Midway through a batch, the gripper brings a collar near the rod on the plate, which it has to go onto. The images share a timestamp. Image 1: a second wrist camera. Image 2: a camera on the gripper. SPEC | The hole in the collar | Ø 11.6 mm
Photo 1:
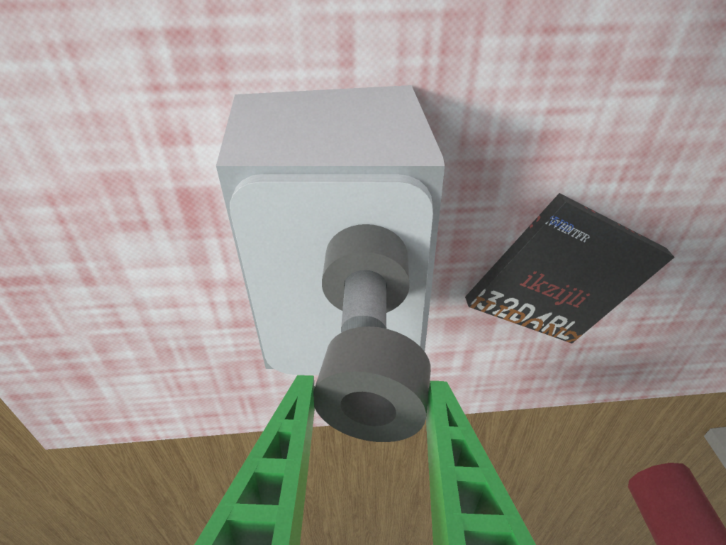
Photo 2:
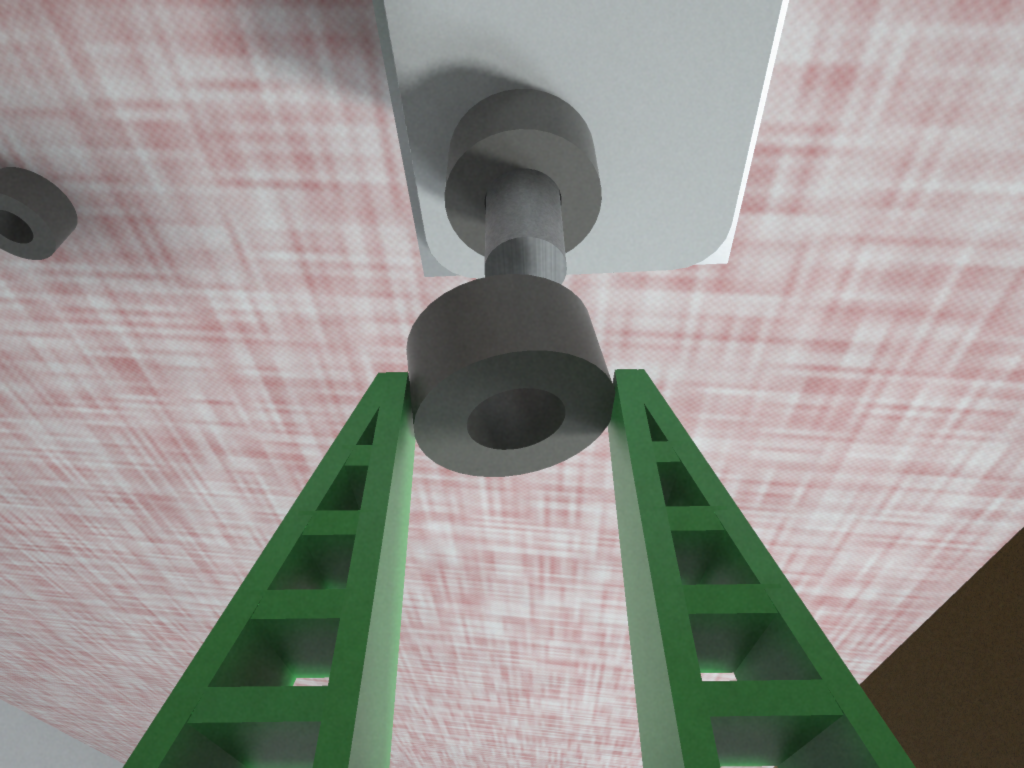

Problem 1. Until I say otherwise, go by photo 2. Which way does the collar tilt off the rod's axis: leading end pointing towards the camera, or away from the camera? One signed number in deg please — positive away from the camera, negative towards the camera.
-2

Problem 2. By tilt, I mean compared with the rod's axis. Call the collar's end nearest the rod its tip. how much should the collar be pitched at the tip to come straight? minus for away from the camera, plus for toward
-2°

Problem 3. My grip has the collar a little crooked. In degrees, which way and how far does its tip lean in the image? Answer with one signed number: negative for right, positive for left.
9°

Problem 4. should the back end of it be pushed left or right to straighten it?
left

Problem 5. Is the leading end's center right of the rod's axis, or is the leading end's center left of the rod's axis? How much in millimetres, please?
left, 3.5 mm

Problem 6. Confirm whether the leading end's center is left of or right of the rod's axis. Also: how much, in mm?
left, 3.5 mm

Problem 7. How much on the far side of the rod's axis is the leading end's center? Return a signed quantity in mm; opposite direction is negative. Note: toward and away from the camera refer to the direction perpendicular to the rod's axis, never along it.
2.5

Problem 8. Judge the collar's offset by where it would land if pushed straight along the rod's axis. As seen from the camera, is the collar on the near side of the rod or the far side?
far
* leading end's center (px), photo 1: (377, 363)
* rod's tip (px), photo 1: (363, 331)
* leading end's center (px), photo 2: (500, 344)
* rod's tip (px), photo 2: (525, 270)
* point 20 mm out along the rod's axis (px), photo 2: (529, 381)
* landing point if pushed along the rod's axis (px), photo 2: (500, 285)
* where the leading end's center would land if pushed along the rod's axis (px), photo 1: (378, 325)

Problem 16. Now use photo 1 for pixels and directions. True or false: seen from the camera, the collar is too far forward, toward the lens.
True

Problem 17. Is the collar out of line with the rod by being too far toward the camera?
Yes
